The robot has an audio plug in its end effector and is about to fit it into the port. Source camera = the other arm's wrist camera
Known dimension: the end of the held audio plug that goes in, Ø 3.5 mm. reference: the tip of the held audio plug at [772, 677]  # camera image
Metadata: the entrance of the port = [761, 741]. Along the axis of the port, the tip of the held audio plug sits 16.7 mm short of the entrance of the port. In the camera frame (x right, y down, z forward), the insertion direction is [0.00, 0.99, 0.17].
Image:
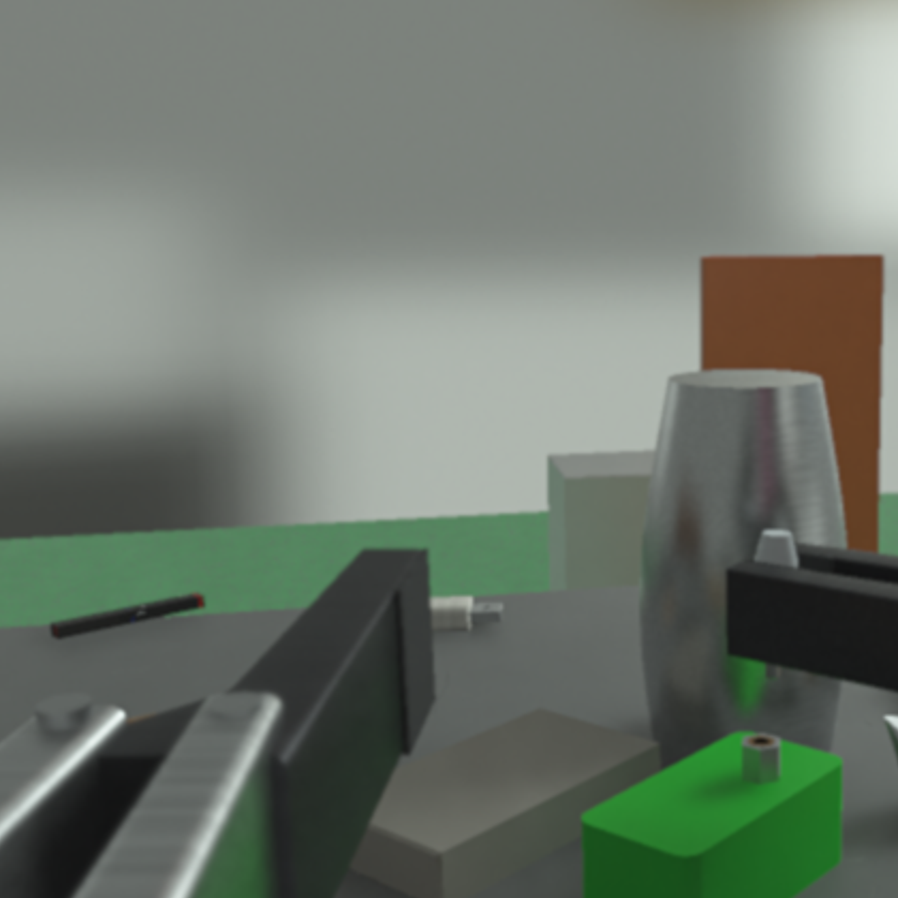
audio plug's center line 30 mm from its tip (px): [776, 554]
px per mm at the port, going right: 4.1
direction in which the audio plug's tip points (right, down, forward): [-0.02, 0.99, 0.13]
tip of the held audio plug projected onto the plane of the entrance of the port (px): [772, 743]

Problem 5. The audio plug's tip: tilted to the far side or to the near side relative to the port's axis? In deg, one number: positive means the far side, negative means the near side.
-2

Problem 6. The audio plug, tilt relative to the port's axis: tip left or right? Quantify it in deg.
left, 1 degree
